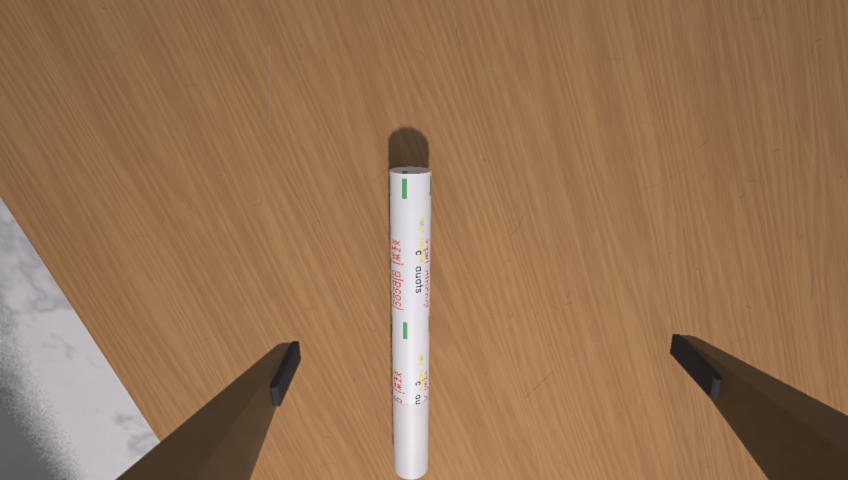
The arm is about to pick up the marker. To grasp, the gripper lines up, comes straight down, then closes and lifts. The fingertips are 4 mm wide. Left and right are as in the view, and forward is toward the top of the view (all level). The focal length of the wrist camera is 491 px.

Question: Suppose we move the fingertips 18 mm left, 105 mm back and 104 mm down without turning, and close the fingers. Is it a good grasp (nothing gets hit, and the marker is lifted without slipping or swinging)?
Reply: Yes

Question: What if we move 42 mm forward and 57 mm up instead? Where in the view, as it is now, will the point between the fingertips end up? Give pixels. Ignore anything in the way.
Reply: [636, 197]

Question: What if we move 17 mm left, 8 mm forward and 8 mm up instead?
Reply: [388, 329]

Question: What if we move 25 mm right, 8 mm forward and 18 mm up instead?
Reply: [667, 359]

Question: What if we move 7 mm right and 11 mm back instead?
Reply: [518, 398]
